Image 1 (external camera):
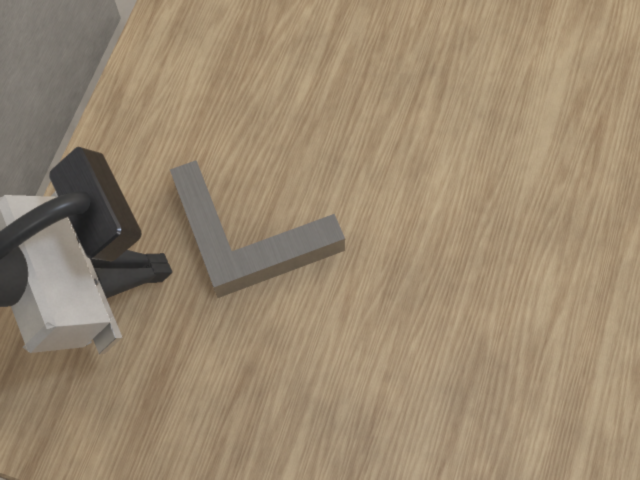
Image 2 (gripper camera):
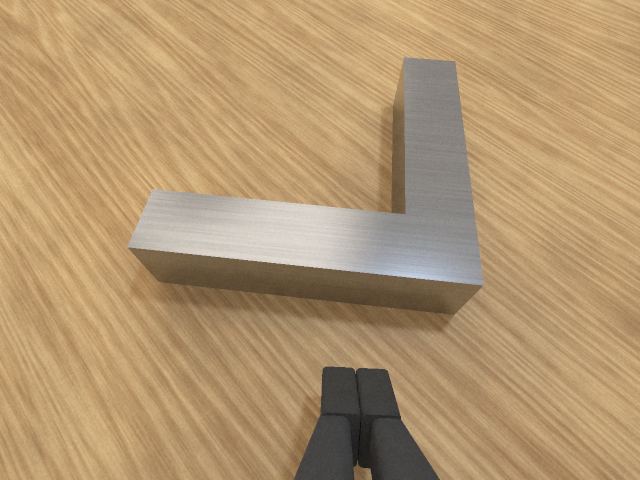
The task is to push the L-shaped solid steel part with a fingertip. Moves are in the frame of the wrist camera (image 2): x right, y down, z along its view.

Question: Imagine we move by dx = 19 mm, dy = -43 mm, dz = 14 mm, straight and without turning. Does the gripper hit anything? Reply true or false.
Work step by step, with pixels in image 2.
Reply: Path of the gripper's tip: (353, 391) to (409, 232)
Height above the table: 12 mm to 22 mm
After 27 mm, a finger hits the L-shaped solid steel part at (414, 278).
Answer: true

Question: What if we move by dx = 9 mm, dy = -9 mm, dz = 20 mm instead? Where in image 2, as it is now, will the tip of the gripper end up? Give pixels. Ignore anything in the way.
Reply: (377, 338)
